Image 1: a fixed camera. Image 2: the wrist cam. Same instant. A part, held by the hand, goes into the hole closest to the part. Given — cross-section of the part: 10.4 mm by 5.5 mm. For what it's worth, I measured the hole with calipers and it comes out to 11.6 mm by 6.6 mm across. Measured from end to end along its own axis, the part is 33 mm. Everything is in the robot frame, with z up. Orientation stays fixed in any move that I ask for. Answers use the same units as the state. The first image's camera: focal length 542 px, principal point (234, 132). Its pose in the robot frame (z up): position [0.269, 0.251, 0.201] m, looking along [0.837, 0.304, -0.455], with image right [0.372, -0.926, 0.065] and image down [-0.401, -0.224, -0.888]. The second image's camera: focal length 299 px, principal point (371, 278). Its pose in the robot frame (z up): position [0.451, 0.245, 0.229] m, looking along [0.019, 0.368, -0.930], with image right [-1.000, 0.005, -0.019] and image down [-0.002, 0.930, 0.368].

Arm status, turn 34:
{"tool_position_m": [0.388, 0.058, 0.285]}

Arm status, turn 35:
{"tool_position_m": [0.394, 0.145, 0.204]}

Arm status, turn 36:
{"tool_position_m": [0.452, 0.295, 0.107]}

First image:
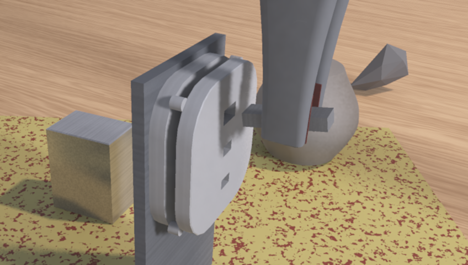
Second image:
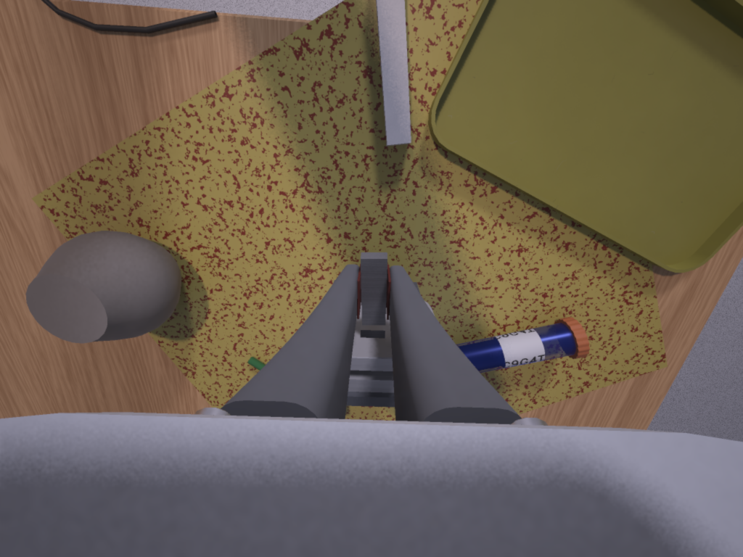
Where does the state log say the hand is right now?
[0.452, 0.295, 0.107]

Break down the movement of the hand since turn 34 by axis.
[0.064, 0.237, -0.178]

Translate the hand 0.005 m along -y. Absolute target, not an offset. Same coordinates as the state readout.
[0.452, 0.290, 0.107]

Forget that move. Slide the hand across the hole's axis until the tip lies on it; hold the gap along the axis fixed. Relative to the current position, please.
[0.000, 0.000, -0.001]
